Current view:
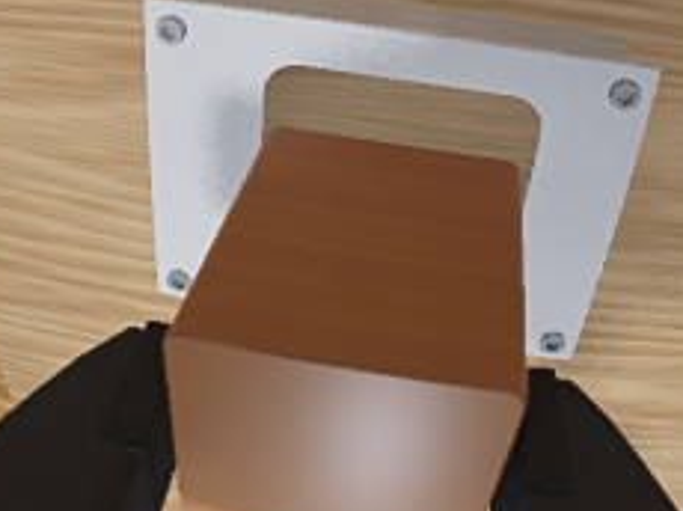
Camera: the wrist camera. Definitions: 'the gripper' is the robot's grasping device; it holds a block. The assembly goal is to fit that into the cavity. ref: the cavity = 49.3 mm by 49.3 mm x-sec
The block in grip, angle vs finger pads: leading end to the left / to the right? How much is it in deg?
4° right
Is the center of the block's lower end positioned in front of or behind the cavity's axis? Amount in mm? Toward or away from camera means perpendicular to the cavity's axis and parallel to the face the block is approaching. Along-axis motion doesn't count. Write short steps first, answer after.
Leading end at [381, 245], cavity at [390, 199]
Gap along the axis ≈ 10.5 mm
Pushed straight in, it lands at [388, 211]
Its miss has a component of 12.1 px away from the viewer
Scale that way ≈ 4.39 px/mm
Offset = 12.1 / 4.39 = 2.8 mm
Answer: 2.8 mm behind
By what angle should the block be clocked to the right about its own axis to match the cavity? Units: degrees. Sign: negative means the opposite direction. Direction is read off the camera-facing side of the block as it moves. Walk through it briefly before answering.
Across its leading end, its midline runs from [263, 225] to [499, 262]
Matched to the cavity, that would run from [263, 225] to [499, 262]
So it's rolled about 0°
Answer: 0
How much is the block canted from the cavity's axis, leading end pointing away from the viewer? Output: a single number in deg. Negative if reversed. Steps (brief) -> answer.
If it were straight, the block would be seen about 38° from end-on
It's seen about 38° from end-on
Its back end leans 38 - 38 = 0°
Answer: 0
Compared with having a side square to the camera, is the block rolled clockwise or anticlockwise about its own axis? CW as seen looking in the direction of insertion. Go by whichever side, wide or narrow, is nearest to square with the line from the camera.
Anticlockwise
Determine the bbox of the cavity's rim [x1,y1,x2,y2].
[257, 59, 548, 315]
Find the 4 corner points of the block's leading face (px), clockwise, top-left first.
[267, 123], [523, 161], [478, 346], [261, 311]
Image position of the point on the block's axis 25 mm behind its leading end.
[359, 343]
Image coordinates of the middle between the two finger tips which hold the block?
[344, 396]
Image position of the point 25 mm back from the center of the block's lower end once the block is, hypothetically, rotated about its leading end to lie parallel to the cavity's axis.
[359, 343]
